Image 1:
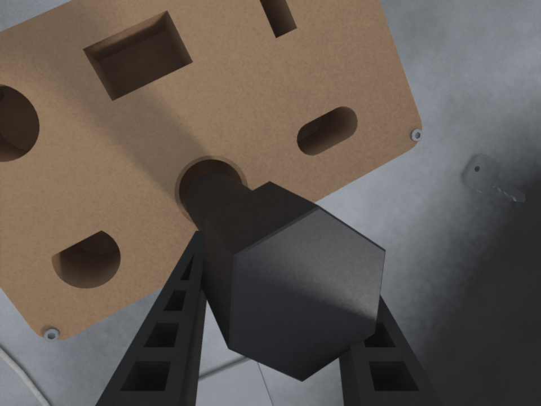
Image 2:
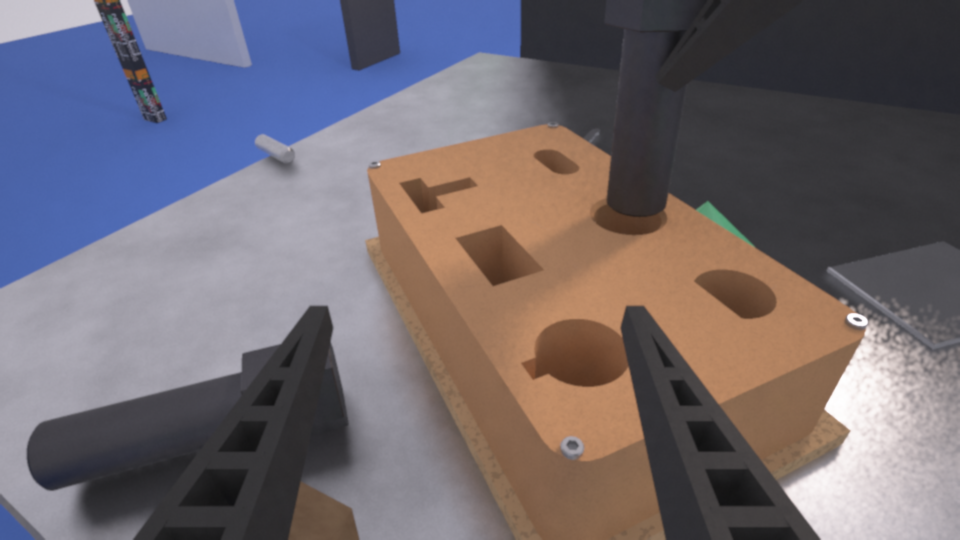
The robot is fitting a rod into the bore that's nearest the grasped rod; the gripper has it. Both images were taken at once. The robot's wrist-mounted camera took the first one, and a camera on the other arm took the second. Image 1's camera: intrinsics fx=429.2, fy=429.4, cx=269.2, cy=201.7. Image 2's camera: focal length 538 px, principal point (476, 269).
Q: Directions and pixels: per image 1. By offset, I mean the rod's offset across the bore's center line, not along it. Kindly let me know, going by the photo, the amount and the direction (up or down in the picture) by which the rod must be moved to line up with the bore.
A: Up, 2.7 mm
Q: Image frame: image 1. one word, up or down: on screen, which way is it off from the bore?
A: down
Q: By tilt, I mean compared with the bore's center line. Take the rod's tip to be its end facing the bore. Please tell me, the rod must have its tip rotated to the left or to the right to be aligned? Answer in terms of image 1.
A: To the right.
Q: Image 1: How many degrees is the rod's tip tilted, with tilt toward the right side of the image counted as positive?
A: -4°
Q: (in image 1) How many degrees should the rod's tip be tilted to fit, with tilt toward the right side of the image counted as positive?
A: 4°
